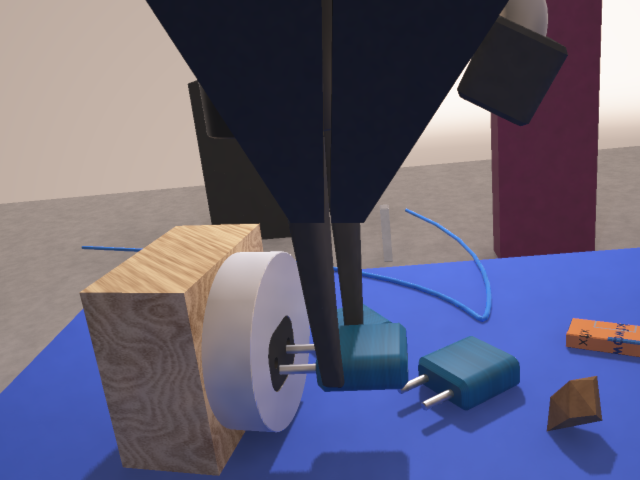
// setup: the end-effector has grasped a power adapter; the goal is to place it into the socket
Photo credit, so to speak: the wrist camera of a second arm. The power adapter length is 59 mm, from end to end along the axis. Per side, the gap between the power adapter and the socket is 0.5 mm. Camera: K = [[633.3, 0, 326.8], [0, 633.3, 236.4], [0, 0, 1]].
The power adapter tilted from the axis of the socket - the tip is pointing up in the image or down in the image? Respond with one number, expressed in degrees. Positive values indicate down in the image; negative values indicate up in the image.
4.2
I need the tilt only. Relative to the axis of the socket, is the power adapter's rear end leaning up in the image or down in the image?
Up
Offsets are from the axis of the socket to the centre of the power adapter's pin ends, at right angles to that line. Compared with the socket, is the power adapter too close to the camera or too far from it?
Too close
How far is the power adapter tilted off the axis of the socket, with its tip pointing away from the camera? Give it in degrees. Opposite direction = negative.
-6.9
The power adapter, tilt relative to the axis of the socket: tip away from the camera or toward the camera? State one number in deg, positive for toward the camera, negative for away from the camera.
6.9
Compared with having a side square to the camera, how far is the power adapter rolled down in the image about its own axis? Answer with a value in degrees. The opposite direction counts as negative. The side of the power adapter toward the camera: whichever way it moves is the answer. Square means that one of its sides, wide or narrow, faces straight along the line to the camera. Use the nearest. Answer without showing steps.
29.4
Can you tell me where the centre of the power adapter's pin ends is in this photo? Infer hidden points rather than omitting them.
[282, 359]
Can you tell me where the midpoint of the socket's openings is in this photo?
[282, 352]
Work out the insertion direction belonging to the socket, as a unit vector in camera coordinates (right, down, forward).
[-0.96, 0.02, 0.26]
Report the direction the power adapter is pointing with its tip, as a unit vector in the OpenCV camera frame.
[-0.99, 0.07, 0.13]
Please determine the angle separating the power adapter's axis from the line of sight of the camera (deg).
77.7
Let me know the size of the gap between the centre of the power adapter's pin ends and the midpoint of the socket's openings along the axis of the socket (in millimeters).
1.7
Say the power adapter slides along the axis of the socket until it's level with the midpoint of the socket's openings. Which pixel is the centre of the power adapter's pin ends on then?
[279, 359]
